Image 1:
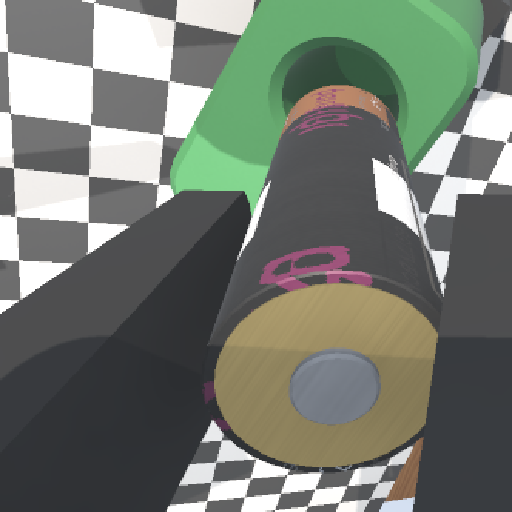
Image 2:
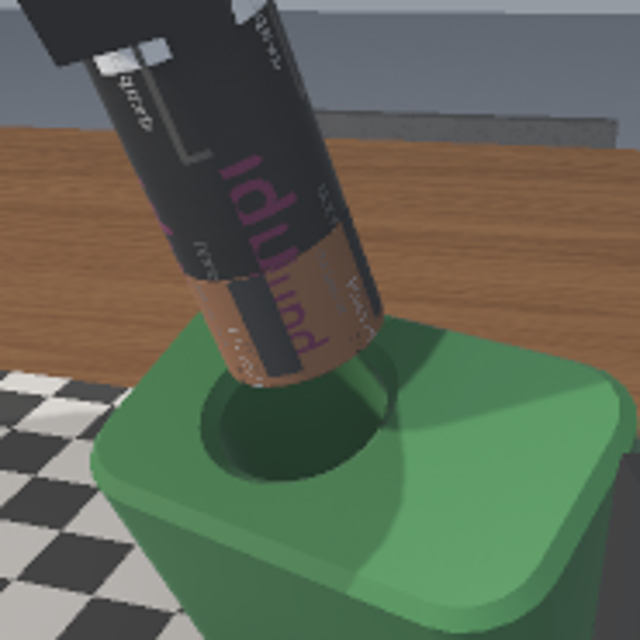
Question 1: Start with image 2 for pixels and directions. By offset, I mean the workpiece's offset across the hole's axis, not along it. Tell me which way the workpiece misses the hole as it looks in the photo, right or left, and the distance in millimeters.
Right, 4.1 millimeters
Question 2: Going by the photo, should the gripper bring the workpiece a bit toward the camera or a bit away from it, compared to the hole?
A bit toward the camera, 1.3 mm.
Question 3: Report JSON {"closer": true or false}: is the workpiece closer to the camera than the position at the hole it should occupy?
{"closer": false}
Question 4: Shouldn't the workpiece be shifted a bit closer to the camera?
Yes
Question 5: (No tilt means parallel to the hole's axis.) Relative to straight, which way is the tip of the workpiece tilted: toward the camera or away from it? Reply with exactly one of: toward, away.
toward
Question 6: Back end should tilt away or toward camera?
toward
